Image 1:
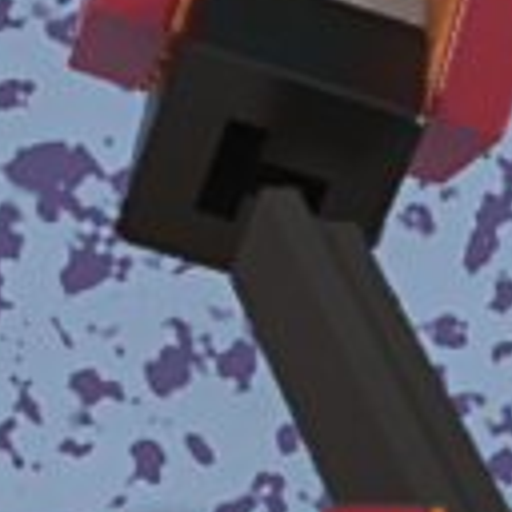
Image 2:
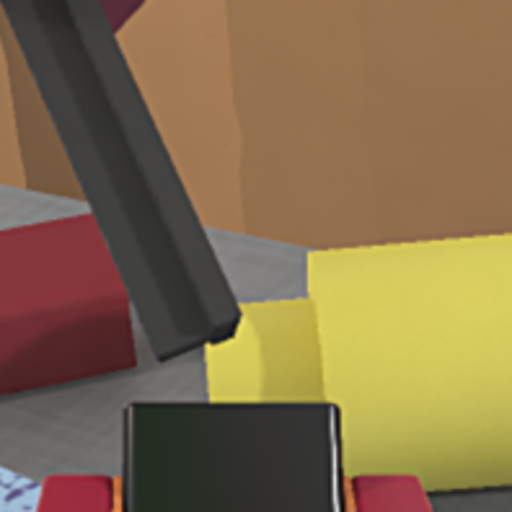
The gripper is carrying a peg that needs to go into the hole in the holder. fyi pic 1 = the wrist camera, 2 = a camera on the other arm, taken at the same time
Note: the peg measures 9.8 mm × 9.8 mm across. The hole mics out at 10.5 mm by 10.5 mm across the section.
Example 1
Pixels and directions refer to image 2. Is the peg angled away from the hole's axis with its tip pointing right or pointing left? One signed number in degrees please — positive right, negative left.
+23
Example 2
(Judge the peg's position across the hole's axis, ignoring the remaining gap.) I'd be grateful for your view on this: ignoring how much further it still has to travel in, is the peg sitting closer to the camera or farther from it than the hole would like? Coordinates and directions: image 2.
closer
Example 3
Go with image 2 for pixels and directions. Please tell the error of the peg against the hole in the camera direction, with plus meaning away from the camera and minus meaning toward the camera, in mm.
-1.4 mm
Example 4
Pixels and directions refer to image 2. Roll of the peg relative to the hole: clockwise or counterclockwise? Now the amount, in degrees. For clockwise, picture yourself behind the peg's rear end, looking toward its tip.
1 degree counterclockwise
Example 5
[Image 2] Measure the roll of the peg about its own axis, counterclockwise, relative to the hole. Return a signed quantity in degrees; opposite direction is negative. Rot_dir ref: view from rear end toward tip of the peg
+1
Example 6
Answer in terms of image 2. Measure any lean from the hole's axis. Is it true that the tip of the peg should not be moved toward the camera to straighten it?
No
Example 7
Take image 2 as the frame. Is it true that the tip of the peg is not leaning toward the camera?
Yes
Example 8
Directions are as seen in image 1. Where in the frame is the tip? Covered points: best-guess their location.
(296, 233)
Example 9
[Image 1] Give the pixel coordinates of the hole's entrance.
(267, 182)
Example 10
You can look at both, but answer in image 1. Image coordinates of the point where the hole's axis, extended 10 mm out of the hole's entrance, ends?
(257, 247)
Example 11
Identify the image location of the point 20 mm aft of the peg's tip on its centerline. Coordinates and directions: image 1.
(377, 393)
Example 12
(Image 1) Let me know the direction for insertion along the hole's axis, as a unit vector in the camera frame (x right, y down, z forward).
[0.03, -0.52, 0.85]
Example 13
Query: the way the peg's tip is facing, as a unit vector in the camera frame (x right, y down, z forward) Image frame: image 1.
[-0.35, -0.59, 0.73]
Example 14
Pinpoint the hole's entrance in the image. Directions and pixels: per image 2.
(226, 419)
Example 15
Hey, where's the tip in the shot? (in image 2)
(200, 344)
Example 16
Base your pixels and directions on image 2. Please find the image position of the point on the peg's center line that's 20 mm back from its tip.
(128, 185)
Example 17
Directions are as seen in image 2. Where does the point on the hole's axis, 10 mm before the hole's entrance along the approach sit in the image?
(225, 330)
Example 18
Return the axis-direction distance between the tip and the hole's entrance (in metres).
0.0081
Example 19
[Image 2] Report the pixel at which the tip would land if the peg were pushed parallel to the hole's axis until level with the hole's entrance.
(200, 418)
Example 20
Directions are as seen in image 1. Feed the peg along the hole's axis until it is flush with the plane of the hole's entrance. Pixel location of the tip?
(303, 180)
